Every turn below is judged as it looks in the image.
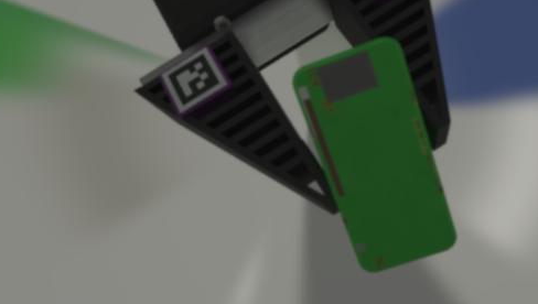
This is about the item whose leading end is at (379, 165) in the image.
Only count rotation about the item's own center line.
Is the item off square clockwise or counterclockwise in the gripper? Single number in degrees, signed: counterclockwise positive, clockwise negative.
-12
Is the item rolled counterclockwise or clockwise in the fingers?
clockwise
